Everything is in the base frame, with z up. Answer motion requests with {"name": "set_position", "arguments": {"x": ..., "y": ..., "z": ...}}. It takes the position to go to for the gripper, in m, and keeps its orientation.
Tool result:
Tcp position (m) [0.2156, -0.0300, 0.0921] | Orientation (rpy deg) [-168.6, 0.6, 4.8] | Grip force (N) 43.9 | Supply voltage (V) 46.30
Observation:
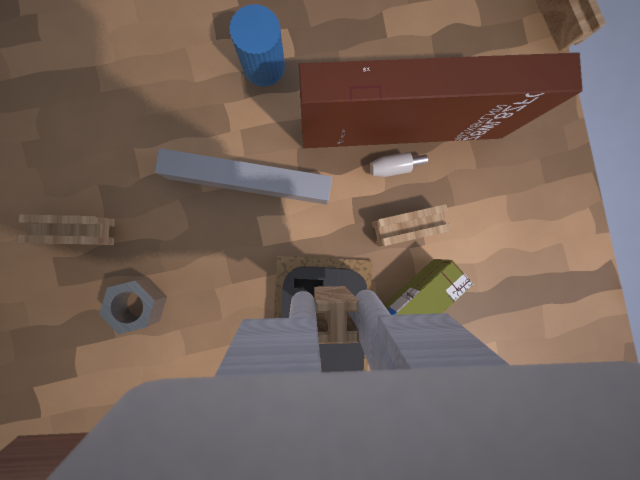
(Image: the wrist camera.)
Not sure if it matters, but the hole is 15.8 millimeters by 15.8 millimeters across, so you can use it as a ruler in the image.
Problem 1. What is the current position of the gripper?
[0.2156, -0.0300, 0.0921]
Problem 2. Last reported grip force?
43.9 N
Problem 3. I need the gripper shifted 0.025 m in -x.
{"name": "set_position", "arguments": {"x": 0.1906, "y": -0.0300, "z": 0.0921}}
